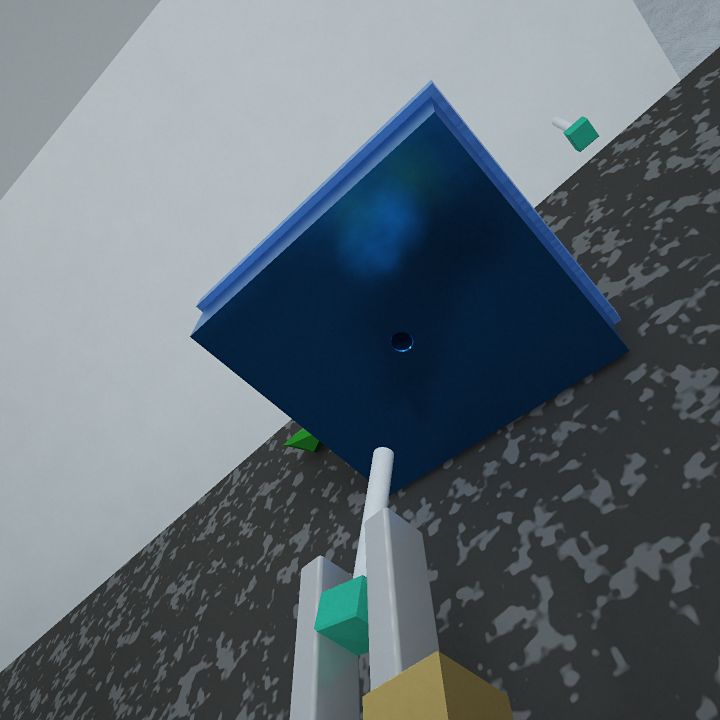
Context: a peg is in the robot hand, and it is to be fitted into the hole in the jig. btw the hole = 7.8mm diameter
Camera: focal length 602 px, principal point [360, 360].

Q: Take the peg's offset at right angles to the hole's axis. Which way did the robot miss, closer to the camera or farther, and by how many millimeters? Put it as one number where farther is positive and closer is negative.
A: -0.7 mm

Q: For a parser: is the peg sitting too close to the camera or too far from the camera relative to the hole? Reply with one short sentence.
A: It is too close to the camera.

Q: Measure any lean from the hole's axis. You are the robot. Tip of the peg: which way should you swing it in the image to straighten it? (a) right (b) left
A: b

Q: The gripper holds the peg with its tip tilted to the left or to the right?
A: The tip is tilted to the right.

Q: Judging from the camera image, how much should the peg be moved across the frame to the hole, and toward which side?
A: 5.4 mm toward the right

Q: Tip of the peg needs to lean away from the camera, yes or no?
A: Yes
